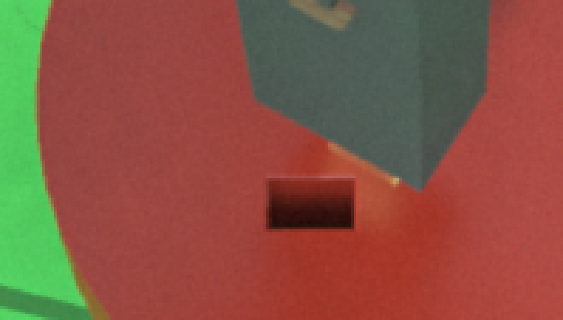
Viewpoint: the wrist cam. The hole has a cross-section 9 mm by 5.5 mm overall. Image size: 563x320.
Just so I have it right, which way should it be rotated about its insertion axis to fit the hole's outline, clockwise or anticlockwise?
Anticlockwise
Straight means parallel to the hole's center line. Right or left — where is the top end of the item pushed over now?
It is pushed over to the left.
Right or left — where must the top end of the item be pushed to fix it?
It must be pushed to the right.
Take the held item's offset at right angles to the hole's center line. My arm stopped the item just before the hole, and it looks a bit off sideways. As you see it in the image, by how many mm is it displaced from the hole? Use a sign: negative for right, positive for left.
-6.3 mm
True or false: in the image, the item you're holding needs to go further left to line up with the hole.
True
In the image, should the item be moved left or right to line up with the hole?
Left
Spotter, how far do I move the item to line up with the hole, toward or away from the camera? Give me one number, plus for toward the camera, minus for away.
+5.6 mm
